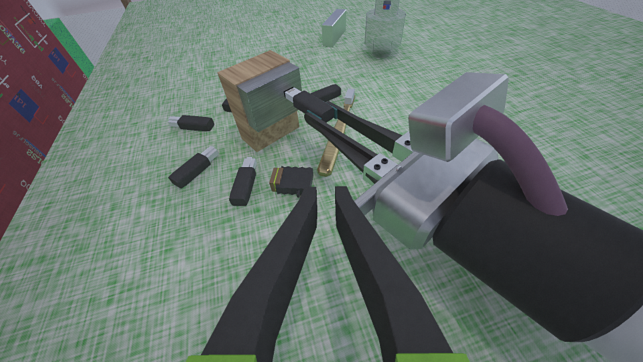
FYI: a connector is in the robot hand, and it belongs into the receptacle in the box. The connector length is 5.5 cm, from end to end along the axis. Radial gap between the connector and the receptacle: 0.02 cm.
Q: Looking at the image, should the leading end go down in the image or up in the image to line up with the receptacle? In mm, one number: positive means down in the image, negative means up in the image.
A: 0.0

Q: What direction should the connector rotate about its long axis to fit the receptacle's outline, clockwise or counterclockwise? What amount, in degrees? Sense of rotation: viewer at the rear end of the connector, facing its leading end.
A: 0.0°

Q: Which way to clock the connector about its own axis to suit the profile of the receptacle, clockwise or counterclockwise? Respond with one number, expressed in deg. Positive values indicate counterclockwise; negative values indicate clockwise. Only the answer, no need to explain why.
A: 0.0
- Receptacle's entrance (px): [288, 92]
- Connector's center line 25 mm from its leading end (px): [306, 102]
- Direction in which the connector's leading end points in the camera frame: [-0.67, -0.54, 0.51]
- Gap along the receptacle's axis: 1.7 mm
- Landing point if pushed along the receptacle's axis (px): [288, 92]
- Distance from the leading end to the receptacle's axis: 0.0 mm
